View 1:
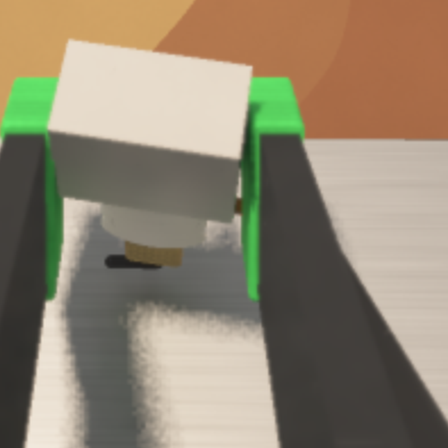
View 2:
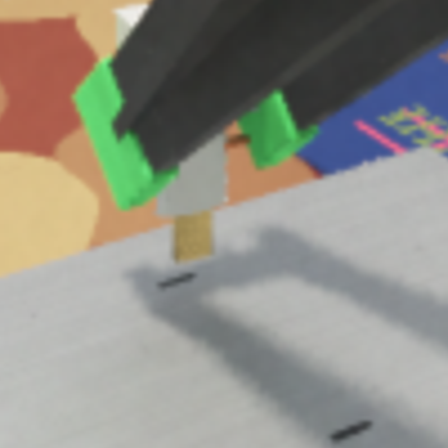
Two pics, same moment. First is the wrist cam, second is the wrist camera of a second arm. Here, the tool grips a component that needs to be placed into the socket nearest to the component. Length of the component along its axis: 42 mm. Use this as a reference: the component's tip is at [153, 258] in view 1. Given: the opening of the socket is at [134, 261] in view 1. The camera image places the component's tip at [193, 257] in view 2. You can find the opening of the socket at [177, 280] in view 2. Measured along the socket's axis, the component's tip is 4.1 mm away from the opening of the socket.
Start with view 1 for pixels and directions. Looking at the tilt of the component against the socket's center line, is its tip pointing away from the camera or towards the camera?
Towards

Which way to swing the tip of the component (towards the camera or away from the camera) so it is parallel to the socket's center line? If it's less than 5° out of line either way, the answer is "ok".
ok

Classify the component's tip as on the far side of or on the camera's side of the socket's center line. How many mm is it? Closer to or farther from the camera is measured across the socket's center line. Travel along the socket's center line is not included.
Camera's side, 1.1 mm

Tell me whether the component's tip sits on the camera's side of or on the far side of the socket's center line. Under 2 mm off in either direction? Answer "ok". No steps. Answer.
ok

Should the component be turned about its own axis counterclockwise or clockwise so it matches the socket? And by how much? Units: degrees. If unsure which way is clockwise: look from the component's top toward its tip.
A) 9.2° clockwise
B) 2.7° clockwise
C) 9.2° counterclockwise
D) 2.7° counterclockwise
C

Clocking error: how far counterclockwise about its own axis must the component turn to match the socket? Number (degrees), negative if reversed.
9.2

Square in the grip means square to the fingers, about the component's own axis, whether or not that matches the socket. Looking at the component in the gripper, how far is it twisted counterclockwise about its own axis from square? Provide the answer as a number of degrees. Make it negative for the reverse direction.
-9.6
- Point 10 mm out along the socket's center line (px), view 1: [133, 232]
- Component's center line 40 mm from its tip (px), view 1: [151, 106]
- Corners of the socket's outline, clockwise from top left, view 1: [105, 254], [163, 254], [163, 269], [104, 268]
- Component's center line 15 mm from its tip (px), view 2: [191, 175]
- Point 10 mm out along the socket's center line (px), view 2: [176, 227]
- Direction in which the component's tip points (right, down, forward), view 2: [0.01, 0.81, 0.58]
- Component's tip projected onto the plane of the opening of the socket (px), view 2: [193, 279]
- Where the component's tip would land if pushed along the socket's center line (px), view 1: [153, 270]
